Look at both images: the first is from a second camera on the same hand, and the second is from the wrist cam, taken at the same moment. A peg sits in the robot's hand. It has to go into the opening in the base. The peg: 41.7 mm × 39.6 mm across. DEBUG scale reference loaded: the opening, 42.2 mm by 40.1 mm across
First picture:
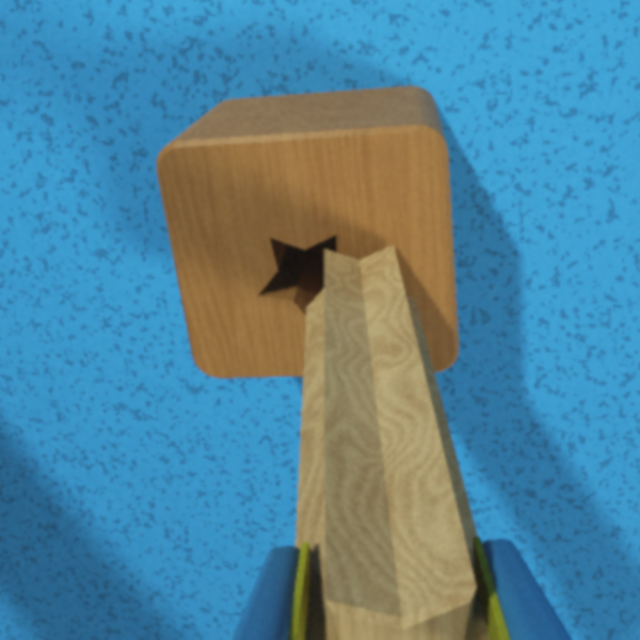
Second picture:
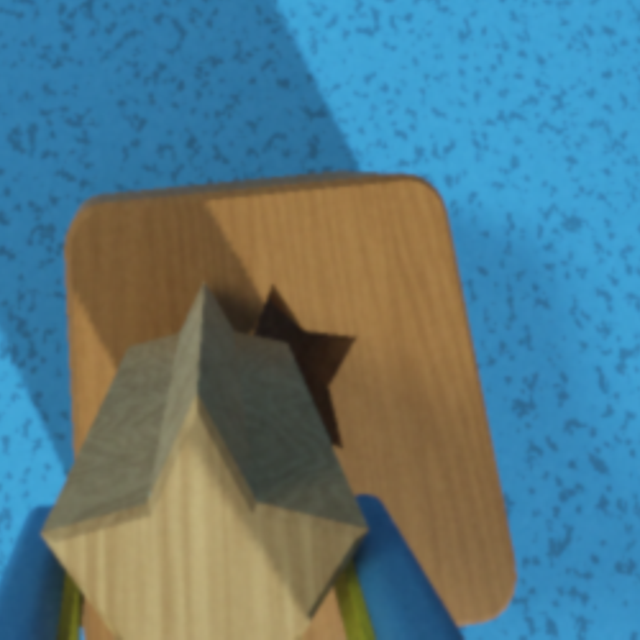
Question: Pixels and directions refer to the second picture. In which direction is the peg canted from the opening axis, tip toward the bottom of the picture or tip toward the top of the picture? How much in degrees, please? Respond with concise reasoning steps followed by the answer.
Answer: Tip at (208, 373)
50 mm back along its center line: (208, 432)
If it were straight, that would be at (240, 435)
The difference has a component of 3.2 px toward the top of the picture
At about 5.82 px/mm, that's 3.2 / 5.82 = 0.5 mm
Its tail end leans asin(0.5 / 50) = 1° that way, so its tip points toward the bottom of the picture
So: 1° down

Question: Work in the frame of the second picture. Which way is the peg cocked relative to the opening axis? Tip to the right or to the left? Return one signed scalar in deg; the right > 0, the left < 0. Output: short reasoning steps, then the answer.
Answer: Tip at (208, 373)
50 mm back along its center line: (208, 432)
If it were straight, that would be at (240, 435)
The difference has a component of 31.9 px to the left
At about 4.9 px/mm, that's 31.9 / 4.9 = 6.5 mm
Its tail end leans asin(6.5 / 50) = 7° that way, so its tip points to the right
So: 7

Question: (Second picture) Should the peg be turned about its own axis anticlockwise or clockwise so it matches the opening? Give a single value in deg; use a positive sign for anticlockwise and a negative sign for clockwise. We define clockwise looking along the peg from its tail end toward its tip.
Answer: 3

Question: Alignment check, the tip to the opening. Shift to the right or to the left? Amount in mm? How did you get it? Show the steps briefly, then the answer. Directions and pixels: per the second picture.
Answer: Tip at (208, 373), opening at (284, 375)
Gap along the axis ≈ 2.7 mm
Pushed straight in, it lands at (207, 371)
Its miss has a component of 76.3 px to the left
Scale that way ≈ 3.75 px/mm
Offset = 76.3 / 3.75 = 20.3 mm
So: 20.3 mm right

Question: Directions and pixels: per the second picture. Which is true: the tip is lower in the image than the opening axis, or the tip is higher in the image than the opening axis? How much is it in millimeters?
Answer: 1.3 mm higher
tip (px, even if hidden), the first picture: (360, 286)
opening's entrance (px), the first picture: (308, 277)
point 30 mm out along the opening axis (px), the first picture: (294, 327)
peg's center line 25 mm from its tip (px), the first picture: (365, 329)
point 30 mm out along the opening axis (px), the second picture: (312, 408)
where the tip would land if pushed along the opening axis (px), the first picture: (360, 282)
